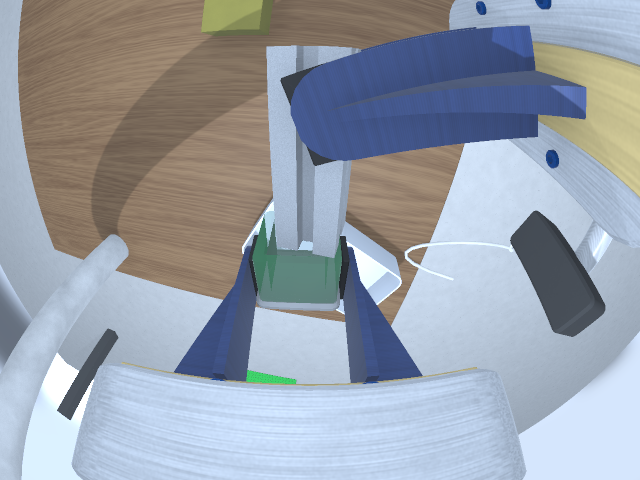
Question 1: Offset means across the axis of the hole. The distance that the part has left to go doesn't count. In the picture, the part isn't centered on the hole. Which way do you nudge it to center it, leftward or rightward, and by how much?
Leftward, 5 mm
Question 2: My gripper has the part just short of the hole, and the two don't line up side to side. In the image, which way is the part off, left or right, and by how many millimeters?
Right, 5 mm
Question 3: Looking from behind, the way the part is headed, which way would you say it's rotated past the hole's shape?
Clockwise.
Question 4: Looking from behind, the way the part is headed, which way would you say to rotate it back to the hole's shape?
Counterclockwise.
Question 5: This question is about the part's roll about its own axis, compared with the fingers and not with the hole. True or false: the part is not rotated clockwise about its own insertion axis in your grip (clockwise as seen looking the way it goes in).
False
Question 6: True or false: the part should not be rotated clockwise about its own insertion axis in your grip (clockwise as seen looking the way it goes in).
True
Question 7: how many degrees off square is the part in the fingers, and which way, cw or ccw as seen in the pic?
9° cw
